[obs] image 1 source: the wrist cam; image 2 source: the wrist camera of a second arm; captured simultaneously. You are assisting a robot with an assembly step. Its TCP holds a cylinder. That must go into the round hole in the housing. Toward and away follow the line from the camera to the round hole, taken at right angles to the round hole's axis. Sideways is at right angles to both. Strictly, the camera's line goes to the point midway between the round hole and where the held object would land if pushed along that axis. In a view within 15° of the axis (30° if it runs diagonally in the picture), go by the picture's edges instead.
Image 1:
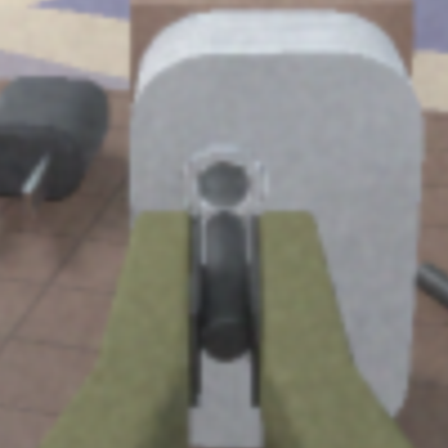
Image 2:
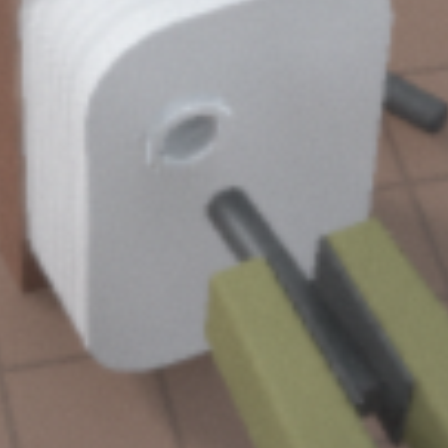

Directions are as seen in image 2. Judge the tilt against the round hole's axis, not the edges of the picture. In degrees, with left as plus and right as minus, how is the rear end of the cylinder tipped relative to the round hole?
-2.3°
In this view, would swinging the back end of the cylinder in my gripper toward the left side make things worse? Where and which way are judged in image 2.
No
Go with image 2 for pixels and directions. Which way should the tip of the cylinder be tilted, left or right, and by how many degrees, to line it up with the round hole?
Right, 2.3 degrees
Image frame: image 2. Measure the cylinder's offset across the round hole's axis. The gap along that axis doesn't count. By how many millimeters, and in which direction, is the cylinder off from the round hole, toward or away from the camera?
2 mm away from the camera
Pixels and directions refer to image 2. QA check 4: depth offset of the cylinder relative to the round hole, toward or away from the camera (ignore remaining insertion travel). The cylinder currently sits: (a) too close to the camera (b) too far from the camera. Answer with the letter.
b
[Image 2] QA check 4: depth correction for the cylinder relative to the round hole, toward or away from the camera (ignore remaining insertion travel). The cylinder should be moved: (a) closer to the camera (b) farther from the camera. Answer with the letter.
a
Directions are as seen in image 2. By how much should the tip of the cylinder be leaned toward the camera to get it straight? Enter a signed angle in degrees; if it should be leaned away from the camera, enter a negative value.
5.2°
